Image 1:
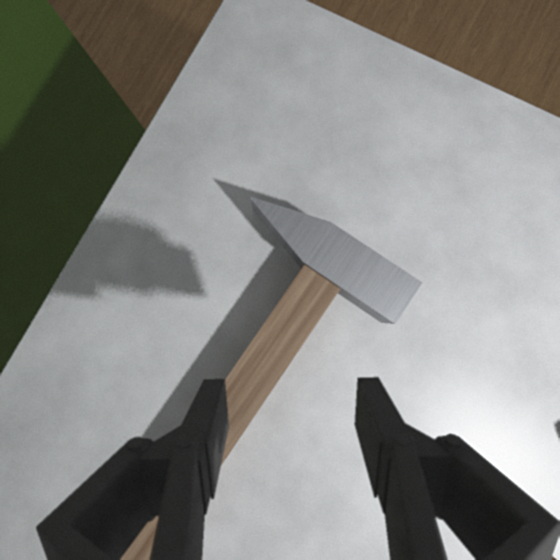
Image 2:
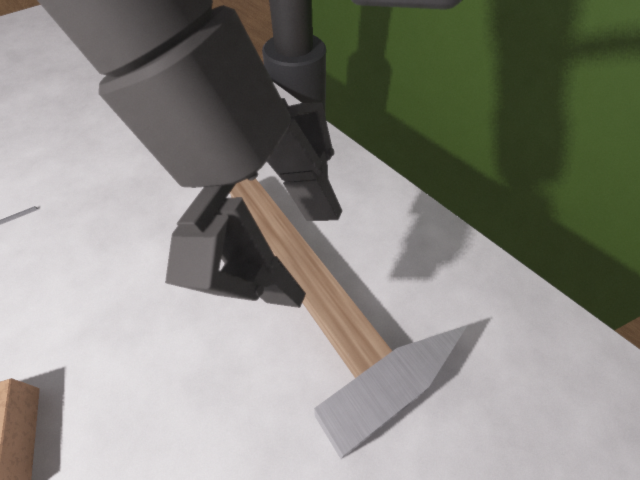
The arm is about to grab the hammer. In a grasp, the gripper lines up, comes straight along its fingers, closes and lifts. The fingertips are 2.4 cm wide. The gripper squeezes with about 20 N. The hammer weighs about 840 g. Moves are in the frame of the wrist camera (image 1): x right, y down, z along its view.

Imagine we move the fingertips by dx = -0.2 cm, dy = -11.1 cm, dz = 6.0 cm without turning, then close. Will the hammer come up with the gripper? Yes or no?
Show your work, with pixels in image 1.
Open fingertips: (239, 178) and (329, 176)
Their height above the table: 5.2 cm
Way in: clear.
Between the pads: nothing. They close 3.8 cm to the side of it.
Answer: No

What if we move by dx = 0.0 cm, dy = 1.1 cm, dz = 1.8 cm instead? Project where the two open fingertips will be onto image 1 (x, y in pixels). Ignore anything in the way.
(233, 412) and (346, 411)

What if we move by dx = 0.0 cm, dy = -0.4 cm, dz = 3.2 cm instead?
(237, 371) and (341, 370)

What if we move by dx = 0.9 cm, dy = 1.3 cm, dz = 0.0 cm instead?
(250, 434) and (378, 432)

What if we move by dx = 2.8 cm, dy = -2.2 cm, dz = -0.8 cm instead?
(294, 354) and (430, 352)
